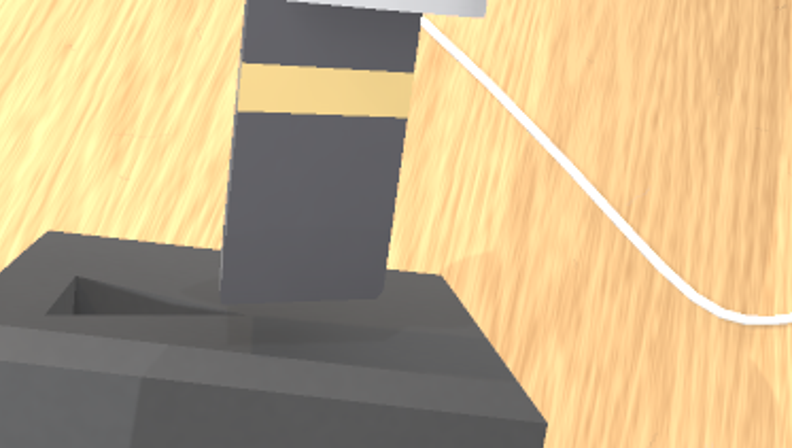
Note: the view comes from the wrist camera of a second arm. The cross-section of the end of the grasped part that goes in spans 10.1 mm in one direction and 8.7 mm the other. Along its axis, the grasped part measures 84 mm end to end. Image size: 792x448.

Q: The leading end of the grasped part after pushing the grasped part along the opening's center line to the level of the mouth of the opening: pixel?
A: (267, 336)
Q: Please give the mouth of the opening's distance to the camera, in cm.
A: 8.0 cm
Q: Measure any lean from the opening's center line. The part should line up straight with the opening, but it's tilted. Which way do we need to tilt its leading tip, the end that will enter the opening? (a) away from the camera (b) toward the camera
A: b
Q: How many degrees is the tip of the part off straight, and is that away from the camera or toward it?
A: 2°, away from the camera
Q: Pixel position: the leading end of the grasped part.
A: (273, 289)
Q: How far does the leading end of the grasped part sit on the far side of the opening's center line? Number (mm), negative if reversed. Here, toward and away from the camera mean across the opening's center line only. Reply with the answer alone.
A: -5
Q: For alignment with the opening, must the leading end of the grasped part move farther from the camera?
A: yes
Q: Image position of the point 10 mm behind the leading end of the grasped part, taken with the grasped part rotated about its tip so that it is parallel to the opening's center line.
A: (297, 94)
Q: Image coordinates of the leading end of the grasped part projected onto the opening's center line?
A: (127, 256)
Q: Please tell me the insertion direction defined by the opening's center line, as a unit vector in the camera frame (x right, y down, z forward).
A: [-0.10, 0.94, 0.33]
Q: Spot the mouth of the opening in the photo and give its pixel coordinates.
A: (123, 301)
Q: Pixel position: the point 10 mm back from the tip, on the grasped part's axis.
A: (295, 94)
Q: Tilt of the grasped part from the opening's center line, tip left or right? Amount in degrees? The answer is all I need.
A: 1° right
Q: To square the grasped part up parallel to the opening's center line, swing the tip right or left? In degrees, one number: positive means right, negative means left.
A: -1
